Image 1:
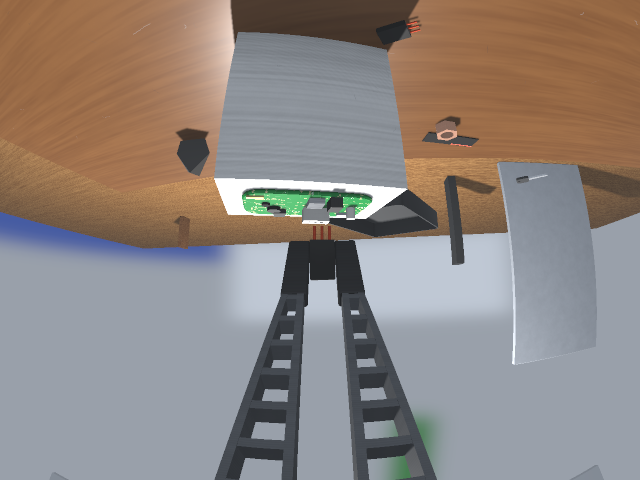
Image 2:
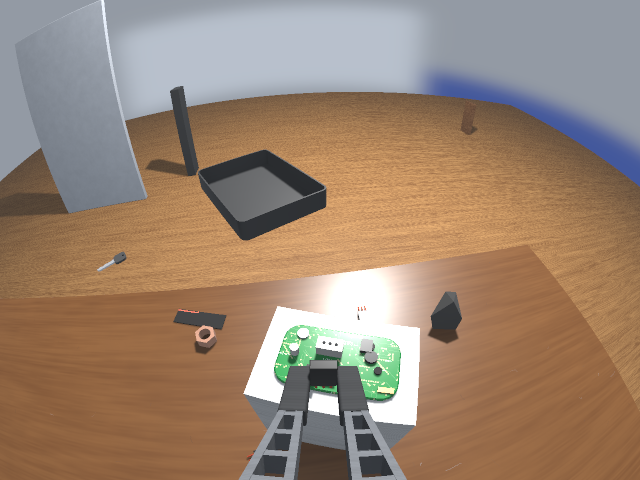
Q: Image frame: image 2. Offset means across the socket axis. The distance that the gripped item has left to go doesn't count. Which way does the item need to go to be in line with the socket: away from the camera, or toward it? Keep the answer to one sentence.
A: It needs to go away from the camera.
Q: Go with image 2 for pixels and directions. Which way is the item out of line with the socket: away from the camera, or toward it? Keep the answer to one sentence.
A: It is out of line toward the camera.
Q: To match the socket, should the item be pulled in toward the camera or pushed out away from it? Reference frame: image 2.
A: Pushed out
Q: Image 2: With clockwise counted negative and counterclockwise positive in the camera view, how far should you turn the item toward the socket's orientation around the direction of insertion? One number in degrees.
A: -12°
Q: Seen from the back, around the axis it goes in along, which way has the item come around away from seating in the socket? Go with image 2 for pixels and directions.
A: Counterclockwise
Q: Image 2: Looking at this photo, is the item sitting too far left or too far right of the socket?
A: It's sitting too far left.
